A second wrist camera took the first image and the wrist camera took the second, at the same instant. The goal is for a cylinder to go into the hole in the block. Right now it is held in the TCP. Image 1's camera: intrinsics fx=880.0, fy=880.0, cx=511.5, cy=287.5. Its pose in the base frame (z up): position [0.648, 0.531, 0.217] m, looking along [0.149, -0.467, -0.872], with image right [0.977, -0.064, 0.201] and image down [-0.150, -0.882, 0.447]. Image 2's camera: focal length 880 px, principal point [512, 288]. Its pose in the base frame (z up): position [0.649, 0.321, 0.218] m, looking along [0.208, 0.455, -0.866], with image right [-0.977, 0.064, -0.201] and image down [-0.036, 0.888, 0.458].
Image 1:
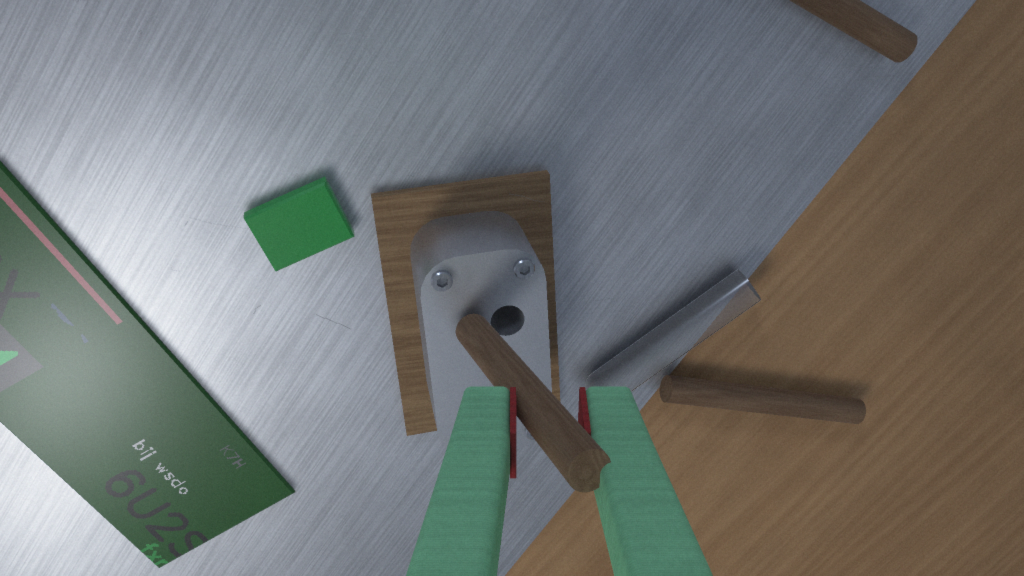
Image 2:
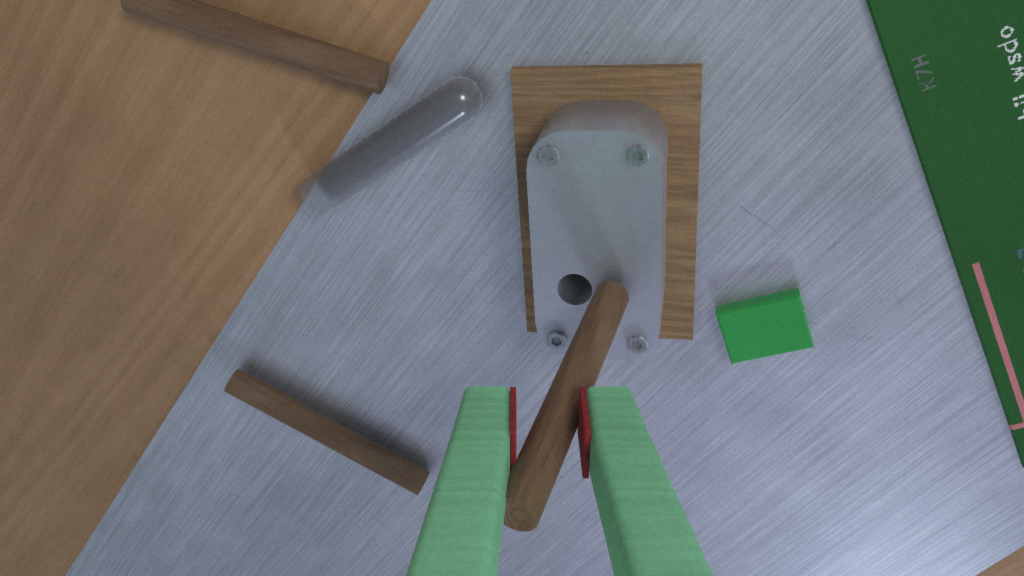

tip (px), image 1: [472, 329]
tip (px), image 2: [611, 295]
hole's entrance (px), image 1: [507, 320]
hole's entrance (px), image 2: [574, 289]
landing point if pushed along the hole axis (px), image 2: [612, 291]
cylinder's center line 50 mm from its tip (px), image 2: [550, 437]
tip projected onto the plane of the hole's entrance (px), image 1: [470, 325]

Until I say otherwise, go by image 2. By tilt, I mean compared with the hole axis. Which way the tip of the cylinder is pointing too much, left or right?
It points too much to the right.

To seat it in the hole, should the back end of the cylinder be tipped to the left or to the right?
right
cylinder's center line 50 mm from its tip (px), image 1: [546, 419]
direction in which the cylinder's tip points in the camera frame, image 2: [0.33, -0.55, 0.76]
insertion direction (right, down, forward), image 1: [-0.20, -0.45, 0.87]
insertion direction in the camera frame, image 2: [0.20, -0.46, 0.87]
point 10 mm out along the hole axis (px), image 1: [515, 340]

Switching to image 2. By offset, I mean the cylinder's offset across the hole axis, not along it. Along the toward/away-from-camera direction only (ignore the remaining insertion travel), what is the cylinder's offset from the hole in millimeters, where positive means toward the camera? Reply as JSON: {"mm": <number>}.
{"mm": 2.1}

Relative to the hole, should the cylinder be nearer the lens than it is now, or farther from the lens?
Farther
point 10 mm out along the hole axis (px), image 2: [568, 309]

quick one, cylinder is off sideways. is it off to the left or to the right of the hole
to the right

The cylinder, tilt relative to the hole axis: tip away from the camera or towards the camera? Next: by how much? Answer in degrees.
towards, 9°
